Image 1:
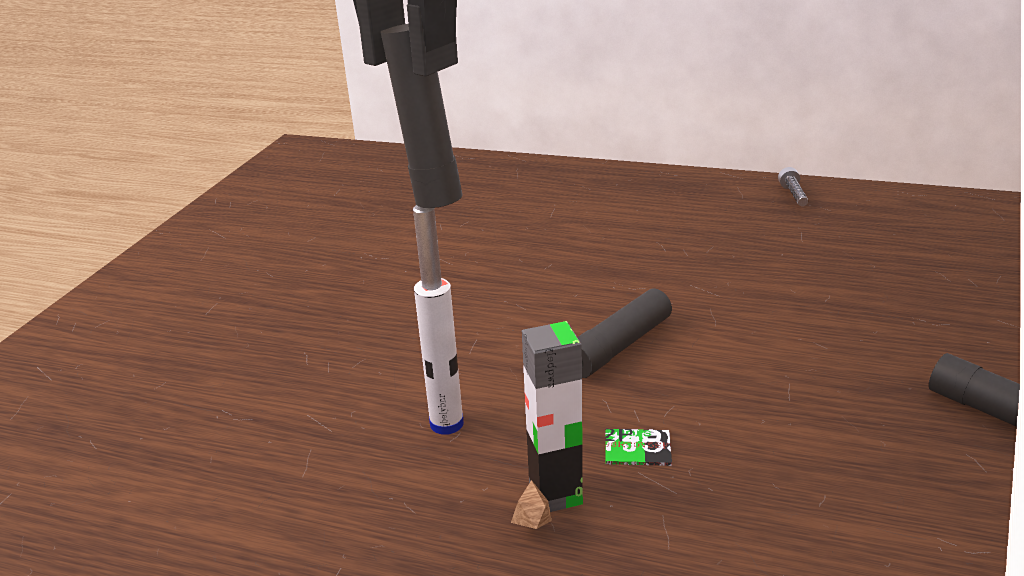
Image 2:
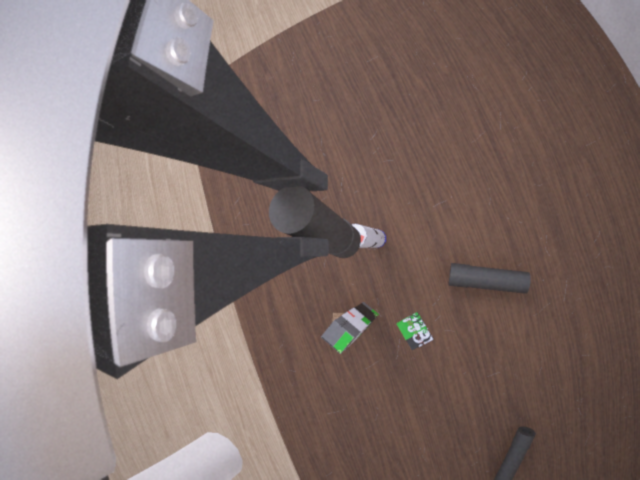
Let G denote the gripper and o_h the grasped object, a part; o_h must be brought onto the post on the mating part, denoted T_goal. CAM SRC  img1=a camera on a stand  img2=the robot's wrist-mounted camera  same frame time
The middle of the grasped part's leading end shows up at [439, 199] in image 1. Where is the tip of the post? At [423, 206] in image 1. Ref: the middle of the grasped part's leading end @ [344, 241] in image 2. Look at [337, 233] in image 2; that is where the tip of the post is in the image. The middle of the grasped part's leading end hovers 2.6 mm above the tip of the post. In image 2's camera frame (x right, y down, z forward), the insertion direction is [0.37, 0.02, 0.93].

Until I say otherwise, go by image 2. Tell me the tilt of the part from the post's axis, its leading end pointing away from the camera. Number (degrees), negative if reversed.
0

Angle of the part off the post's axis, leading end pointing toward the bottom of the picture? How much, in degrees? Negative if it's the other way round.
9

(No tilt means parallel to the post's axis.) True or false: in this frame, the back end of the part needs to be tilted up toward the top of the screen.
False

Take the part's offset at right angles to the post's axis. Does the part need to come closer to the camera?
No.

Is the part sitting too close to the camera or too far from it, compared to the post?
Too close
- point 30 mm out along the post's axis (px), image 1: [416, 144]
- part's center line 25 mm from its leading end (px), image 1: [428, 146]
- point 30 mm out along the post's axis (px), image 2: [319, 231]
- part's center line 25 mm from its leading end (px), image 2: [331, 233]
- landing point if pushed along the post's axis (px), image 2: [345, 241]
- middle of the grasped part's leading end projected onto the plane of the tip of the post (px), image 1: [439, 204]

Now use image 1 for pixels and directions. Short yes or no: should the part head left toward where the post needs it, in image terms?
Yes
